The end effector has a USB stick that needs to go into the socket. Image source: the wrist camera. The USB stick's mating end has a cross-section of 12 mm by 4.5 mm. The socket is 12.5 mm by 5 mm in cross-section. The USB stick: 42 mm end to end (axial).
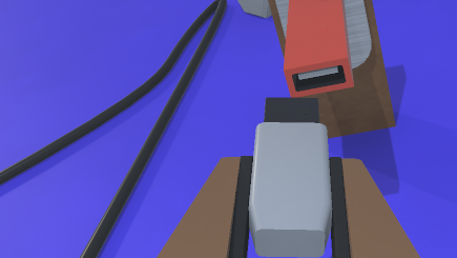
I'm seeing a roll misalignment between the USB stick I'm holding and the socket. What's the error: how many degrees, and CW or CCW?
14° CW
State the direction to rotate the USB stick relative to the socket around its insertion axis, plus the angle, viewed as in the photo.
counterclockwise, 14°
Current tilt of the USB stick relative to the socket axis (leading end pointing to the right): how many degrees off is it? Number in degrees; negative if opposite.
-1
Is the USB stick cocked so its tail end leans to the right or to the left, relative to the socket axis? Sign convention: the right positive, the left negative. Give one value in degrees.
1
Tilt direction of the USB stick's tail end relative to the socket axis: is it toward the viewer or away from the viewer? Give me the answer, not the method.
away
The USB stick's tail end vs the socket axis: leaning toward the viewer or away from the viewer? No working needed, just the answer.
away
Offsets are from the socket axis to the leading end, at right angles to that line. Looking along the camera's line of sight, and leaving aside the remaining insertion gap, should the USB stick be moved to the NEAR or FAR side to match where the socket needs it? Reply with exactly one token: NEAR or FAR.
NEAR
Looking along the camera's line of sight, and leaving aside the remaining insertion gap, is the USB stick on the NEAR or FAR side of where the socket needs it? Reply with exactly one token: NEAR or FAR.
FAR
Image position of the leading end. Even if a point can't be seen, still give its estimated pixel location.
(291, 105)
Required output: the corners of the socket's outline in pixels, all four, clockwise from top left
(291, 74), (342, 64), (346, 82), (296, 91)
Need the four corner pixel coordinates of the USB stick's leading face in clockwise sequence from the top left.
(265, 96), (318, 97), (317, 113), (265, 112)
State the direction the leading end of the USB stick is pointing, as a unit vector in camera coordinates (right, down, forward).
[0.01, -0.52, 0.86]
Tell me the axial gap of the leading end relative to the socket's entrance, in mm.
10.0
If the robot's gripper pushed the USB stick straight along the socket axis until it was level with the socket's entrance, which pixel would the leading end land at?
(293, 83)
